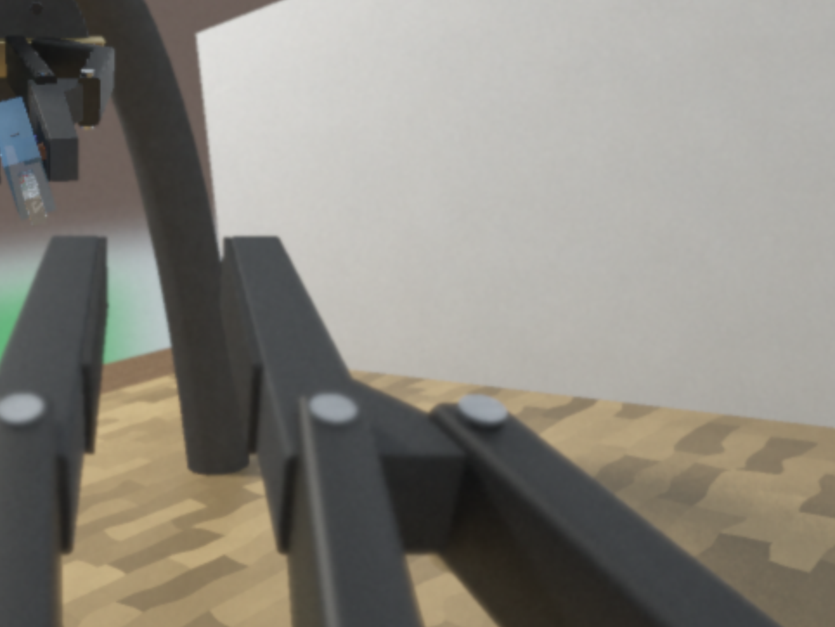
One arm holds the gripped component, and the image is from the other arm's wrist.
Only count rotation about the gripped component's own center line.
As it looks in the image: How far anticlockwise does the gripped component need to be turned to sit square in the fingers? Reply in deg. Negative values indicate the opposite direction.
-15

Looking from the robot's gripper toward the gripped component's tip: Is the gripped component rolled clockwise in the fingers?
yes
